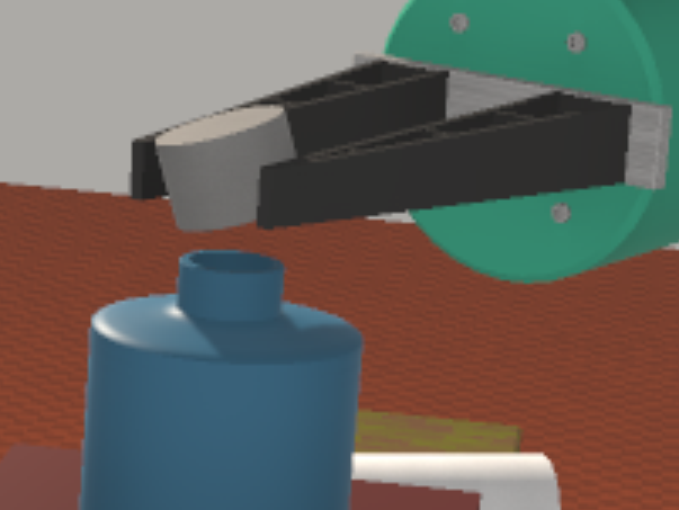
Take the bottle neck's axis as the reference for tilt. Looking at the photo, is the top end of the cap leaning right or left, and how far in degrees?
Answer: Left, 18°

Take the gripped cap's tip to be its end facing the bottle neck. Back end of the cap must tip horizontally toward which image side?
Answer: Right

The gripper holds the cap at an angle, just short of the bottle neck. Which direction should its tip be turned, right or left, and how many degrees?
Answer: Left, 18 degrees

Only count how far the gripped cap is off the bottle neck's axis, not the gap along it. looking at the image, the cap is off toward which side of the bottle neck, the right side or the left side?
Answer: the right side
